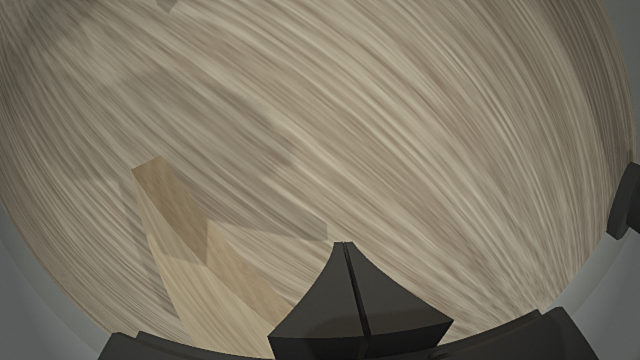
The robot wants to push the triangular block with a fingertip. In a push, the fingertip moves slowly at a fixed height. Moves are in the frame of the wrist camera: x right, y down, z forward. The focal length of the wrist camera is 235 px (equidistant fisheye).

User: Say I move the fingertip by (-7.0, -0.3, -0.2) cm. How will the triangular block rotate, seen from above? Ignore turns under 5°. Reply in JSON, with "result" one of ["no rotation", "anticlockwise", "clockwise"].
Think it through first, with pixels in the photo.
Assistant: The push goes from (342, 249) to (181, 235).
In the photo, it goes mostly left.
The center of mass is at (223, 304). Projected to the push's height, it's at (225, 298).
The push's line passes above the center of mass.
Pushing left, above the center of mass, turns it counterclockwise.
Answer: {"result": "anticlockwise"}

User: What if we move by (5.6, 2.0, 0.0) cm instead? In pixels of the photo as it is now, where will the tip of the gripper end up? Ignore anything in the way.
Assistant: (456, 280)

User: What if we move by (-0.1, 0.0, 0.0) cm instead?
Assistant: (339, 249)

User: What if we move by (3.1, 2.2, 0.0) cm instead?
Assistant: (410, 292)
